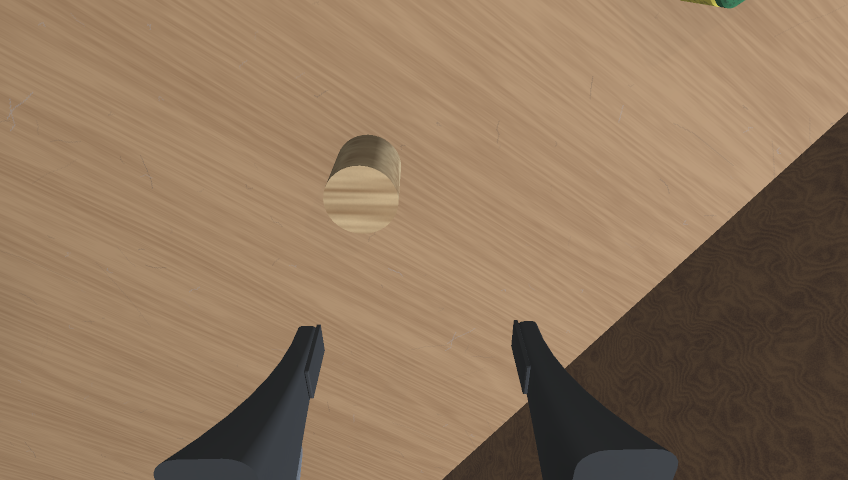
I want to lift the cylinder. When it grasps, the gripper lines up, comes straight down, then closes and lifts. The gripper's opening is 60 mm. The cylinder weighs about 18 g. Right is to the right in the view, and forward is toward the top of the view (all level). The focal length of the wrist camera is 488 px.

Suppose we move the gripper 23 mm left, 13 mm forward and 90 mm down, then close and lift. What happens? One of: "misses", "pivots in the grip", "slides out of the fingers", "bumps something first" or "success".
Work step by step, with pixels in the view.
Open fingertips: (302, 185) and (431, 182)
Their height above the table: 12 mm
Way in: clear.
The fingers overlap it by 27 mm from their tips.
Width at the pads: 30 mm
Once gripped, the pads press on it head-on.
Weight: about 18 g
Center of mass: (365, 182), 4 mm horizontally from the middle of where it's gripped
The pads can hold that.
Answer: success
